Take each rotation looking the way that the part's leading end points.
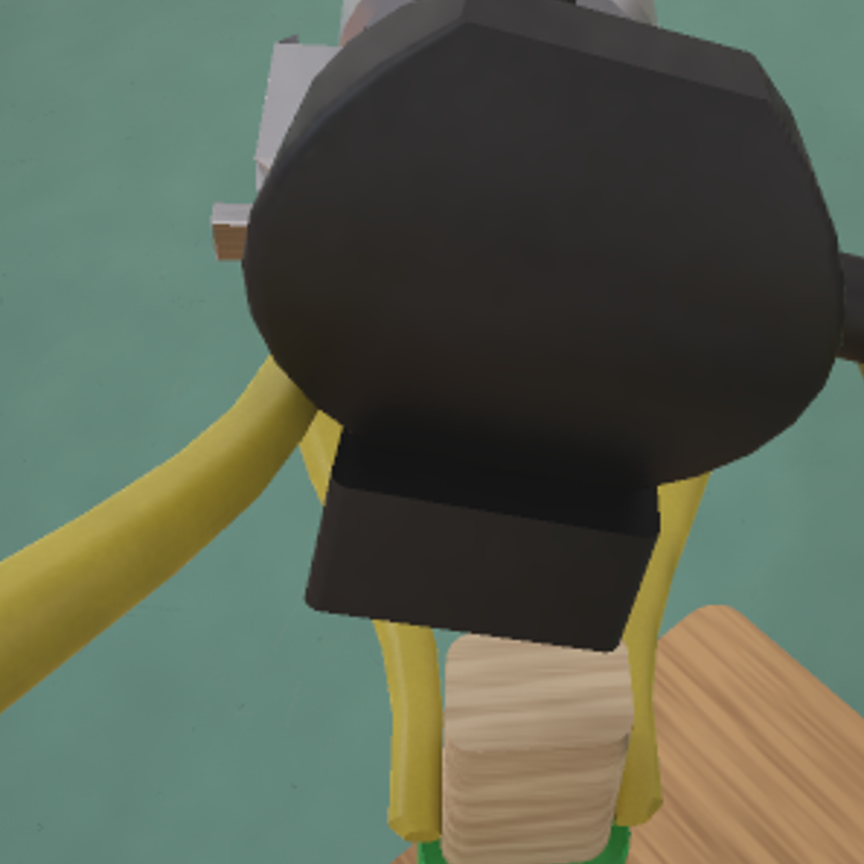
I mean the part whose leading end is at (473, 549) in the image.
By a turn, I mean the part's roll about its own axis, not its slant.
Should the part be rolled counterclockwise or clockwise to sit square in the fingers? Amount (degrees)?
2° clockwise
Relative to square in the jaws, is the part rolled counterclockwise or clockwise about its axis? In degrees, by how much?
2° counterclockwise
